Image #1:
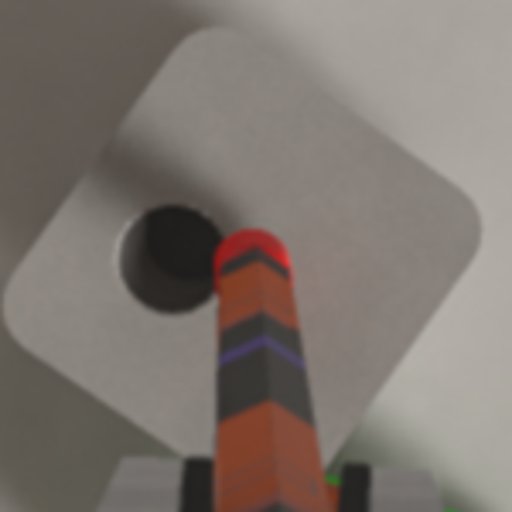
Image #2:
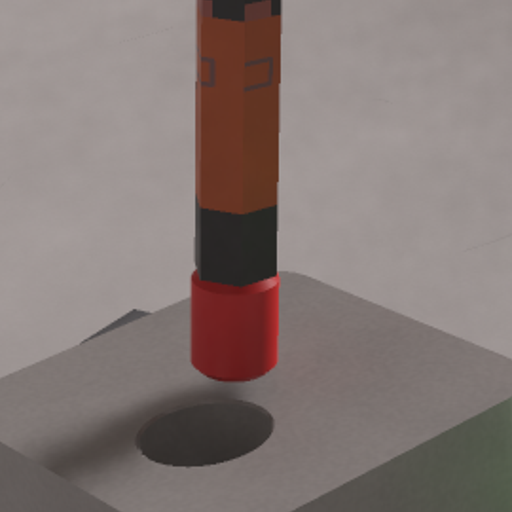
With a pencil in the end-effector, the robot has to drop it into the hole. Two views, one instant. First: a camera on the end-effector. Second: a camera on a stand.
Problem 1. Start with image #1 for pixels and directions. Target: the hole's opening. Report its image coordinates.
(172, 259)
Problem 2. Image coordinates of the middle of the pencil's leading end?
(252, 263)
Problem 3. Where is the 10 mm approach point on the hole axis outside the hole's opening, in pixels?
(166, 266)
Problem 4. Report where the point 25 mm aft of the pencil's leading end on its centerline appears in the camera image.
(255, 308)
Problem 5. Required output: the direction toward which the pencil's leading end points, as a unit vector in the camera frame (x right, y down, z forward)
[-0.13, -0.14, 0.98]
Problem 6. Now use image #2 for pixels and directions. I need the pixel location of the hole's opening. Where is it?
(205, 431)
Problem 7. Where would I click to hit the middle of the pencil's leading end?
(234, 366)
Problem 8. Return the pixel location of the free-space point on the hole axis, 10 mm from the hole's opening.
(194, 353)
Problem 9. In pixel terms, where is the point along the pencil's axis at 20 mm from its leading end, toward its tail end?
(236, 209)
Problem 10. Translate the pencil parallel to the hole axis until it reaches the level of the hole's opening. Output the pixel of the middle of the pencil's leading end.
(236, 386)
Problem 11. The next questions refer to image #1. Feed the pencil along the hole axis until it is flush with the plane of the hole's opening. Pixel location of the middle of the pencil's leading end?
(252, 261)
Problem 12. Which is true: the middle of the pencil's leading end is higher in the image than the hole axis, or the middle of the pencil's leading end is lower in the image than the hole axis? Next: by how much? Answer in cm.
0.04 cm lower
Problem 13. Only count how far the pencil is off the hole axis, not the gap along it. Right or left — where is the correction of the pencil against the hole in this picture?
Left
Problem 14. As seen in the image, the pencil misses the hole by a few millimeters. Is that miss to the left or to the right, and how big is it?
To the right, 11.1 mm
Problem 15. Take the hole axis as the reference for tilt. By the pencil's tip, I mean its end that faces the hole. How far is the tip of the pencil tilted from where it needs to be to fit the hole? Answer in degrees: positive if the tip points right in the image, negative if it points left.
-2°
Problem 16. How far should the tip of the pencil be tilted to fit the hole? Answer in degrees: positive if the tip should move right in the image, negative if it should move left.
+2°
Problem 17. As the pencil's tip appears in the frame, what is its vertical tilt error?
Tip tilted up
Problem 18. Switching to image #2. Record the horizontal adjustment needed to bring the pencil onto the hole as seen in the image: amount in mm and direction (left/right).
4.3 mm left
